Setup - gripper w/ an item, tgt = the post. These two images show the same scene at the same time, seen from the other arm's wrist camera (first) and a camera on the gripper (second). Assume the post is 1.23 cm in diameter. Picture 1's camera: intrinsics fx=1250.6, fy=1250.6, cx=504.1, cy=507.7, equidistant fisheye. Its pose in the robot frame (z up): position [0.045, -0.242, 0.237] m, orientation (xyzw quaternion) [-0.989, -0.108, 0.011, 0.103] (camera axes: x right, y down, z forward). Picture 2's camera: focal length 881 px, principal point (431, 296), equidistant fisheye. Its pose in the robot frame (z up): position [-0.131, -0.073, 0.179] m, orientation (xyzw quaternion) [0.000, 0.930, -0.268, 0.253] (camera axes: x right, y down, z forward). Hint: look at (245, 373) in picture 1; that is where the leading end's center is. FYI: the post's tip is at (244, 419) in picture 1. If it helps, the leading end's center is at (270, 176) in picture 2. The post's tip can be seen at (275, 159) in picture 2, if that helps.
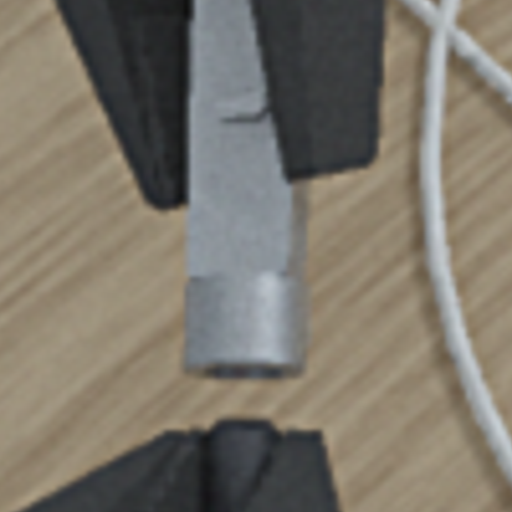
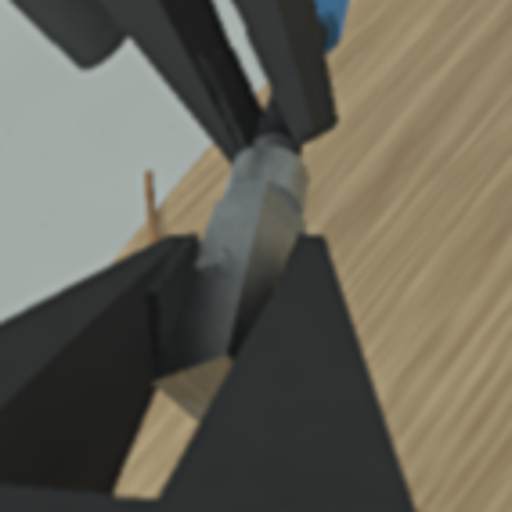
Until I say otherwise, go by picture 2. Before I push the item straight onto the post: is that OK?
Yes. It's lined up and straight, so guide it straight on.
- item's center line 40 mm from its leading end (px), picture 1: (254, 120)
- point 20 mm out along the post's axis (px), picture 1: (248, 288)
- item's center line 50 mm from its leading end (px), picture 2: (233, 334)
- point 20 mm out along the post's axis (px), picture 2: (261, 212)
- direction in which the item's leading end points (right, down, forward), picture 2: [0.02, -0.72, 0.70]
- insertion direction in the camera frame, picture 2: [0.02, -0.72, 0.70]
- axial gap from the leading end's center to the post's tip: 7.0 mm
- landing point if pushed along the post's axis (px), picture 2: (275, 158)
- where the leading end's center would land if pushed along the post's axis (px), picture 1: (243, 419)
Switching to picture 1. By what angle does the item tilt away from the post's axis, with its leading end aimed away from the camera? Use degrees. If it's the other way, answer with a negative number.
0
